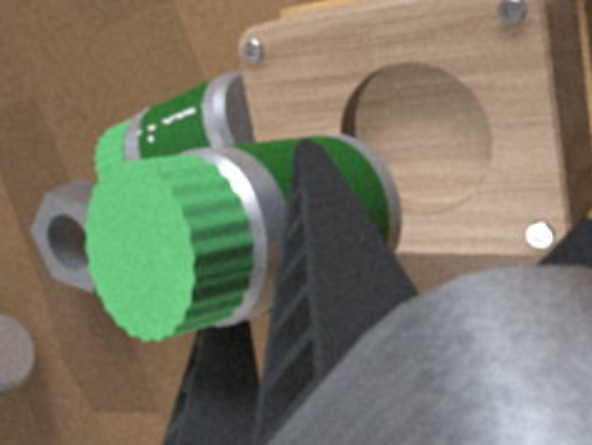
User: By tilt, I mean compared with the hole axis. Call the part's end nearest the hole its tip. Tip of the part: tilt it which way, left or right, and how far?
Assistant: 14° to the left

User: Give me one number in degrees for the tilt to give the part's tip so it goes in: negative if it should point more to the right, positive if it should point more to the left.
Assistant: +14°

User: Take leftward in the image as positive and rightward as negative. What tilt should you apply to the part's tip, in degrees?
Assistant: 14°

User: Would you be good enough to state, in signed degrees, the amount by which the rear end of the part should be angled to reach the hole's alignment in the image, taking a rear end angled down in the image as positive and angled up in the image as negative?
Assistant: +8°

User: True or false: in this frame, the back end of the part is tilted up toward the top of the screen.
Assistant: True

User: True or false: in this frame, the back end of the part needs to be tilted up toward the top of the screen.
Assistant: False

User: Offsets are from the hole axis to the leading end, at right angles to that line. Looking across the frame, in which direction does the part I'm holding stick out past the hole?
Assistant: To the left.

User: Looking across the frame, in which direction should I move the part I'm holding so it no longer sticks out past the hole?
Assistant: To the right.

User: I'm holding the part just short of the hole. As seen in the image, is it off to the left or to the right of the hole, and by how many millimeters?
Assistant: To the left, 3.1 mm

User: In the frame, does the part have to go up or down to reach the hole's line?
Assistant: It has to go up in the frame.
